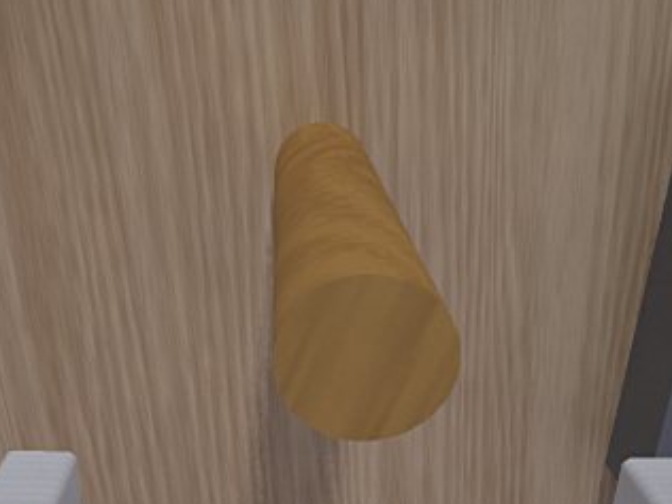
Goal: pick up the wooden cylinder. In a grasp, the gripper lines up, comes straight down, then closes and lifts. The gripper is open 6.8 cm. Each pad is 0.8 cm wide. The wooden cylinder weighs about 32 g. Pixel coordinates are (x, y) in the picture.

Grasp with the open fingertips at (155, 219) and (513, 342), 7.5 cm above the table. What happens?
It's held firmly, and lifts cleanly.
